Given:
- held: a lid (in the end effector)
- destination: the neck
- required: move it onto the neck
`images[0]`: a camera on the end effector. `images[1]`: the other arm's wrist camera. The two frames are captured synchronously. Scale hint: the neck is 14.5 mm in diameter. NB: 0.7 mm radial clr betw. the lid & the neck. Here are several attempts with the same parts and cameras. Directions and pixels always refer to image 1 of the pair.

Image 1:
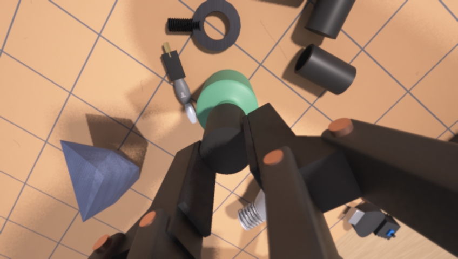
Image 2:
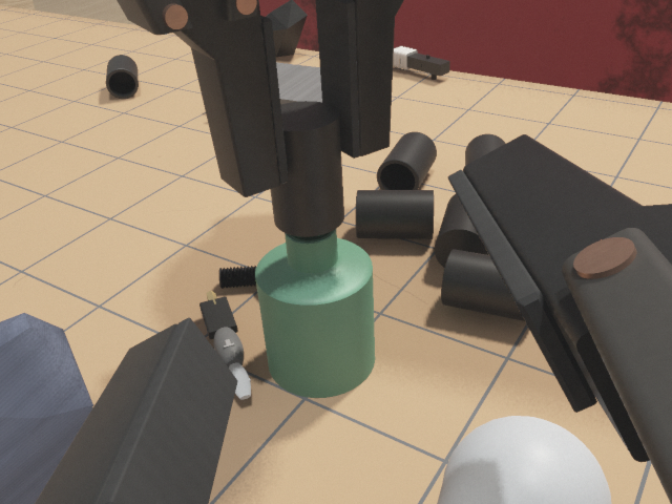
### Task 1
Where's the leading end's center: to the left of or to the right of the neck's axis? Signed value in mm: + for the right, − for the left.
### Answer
0.0
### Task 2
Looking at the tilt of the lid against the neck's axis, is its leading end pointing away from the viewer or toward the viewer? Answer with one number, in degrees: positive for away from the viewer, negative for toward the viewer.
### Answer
0

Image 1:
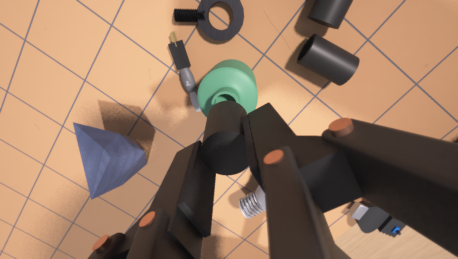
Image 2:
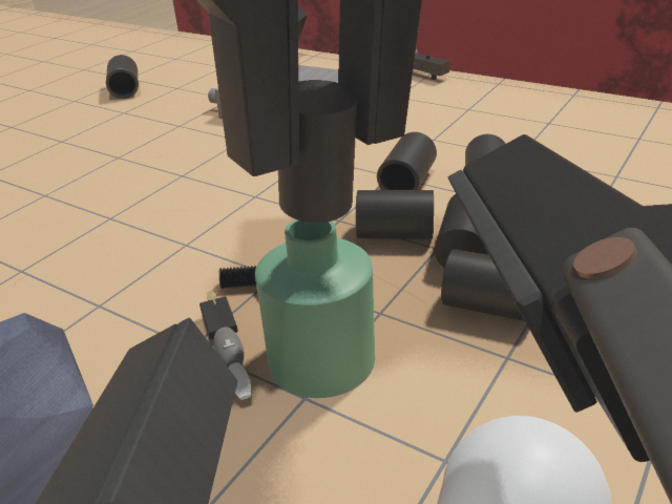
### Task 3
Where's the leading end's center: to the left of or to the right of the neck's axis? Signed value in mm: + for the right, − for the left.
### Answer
2.9
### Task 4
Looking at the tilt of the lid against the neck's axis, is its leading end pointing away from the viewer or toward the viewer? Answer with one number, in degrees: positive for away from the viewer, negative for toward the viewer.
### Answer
-3

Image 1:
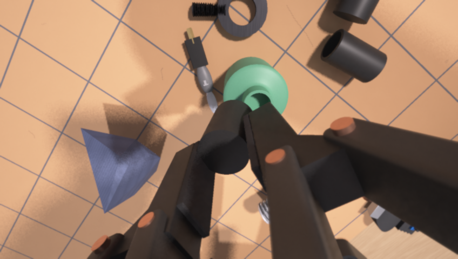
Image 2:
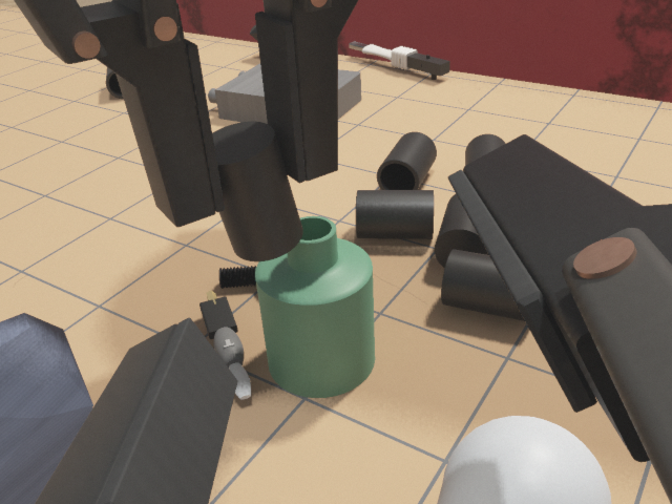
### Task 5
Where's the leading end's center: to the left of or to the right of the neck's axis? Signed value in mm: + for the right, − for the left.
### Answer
-12.5
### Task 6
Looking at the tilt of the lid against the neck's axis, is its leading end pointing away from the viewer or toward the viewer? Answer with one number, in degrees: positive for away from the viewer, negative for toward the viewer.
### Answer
-3

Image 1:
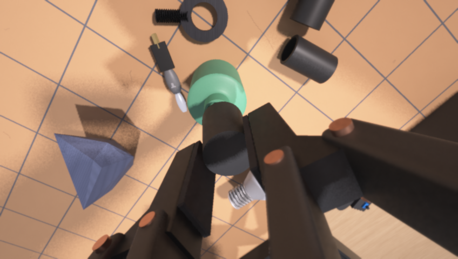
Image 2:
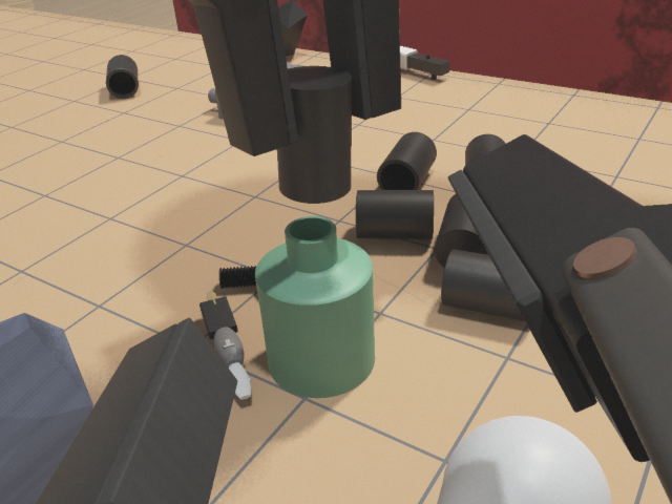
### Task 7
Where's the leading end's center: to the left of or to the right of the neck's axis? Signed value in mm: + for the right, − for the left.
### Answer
2.3
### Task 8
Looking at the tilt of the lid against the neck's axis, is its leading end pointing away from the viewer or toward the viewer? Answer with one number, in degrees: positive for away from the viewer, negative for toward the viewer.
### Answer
2
